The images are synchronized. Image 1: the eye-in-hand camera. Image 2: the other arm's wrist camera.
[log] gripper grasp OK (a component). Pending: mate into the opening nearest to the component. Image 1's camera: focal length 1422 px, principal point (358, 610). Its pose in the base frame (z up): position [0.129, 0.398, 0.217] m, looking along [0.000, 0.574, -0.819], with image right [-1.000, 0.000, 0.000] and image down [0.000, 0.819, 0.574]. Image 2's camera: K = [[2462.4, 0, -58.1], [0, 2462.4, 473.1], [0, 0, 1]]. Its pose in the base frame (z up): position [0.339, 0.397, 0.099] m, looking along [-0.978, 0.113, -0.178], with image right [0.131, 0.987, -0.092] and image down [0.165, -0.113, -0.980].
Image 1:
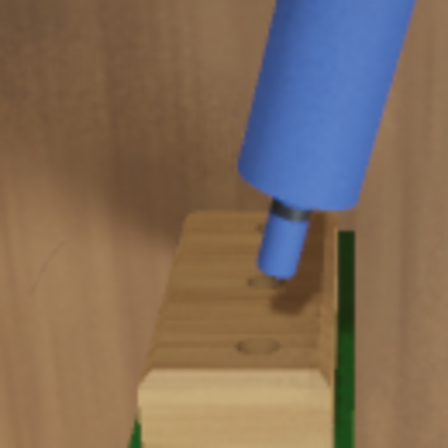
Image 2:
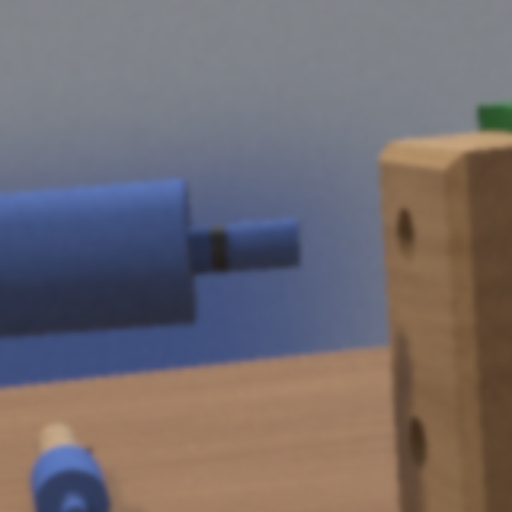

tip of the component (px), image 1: (275, 269)
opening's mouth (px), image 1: (258, 346)
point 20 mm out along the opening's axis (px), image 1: (249, 156)
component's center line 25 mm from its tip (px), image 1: (340, 19)
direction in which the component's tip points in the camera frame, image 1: [-0.27, 0.79, 0.55]
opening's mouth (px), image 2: (405, 234)
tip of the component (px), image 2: (299, 242)
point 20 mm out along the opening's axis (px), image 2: (171, 259)
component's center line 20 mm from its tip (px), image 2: (62, 261)
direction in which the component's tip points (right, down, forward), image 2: [0.99, -0.06, -0.16]
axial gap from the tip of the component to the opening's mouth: 8.5 mm
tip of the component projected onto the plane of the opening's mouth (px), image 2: (398, 232)
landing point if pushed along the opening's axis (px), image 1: (277, 346)
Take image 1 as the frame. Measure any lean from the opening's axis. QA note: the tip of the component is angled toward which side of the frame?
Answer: Left
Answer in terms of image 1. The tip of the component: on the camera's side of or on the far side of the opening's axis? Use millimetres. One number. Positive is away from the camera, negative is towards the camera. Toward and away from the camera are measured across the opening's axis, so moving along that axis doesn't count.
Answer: -0.2
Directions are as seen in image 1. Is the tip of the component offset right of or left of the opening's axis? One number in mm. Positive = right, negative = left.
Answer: 2.1
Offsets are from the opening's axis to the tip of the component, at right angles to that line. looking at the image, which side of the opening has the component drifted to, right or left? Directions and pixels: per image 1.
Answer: right
